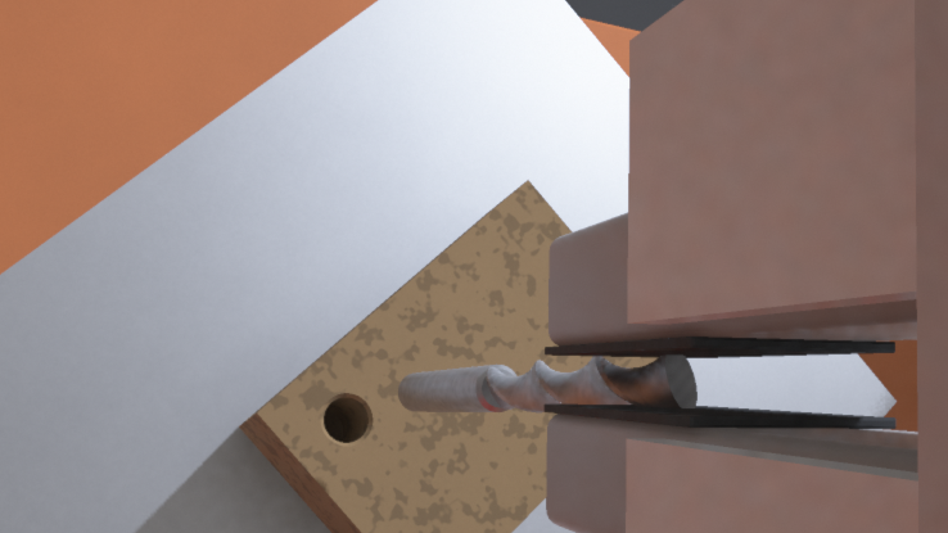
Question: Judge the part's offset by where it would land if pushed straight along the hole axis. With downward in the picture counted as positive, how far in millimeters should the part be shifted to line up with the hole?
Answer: +3 mm
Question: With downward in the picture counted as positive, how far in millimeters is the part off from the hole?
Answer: -3 mm
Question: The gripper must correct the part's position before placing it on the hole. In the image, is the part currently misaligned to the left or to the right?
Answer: To the right
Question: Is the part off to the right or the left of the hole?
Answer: It's off to the right.
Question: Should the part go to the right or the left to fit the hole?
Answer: It should go to the left.
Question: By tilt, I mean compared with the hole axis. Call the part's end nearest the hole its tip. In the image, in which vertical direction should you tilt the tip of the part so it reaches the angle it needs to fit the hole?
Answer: Down
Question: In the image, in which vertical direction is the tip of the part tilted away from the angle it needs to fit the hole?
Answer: Up
